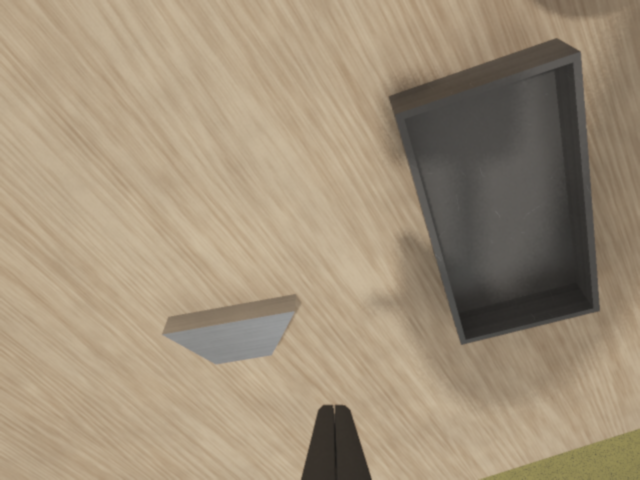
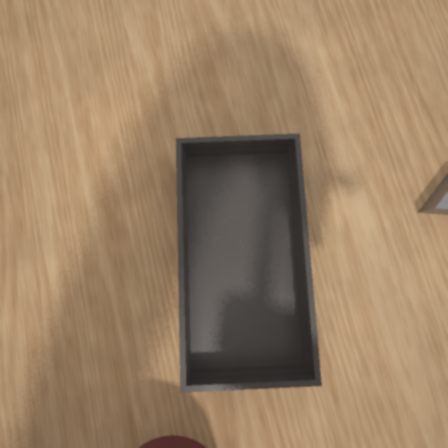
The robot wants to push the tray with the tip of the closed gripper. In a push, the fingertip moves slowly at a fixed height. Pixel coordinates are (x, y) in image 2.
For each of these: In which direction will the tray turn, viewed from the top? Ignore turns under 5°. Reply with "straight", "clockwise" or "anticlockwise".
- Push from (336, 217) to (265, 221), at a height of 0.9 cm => anticlockwise
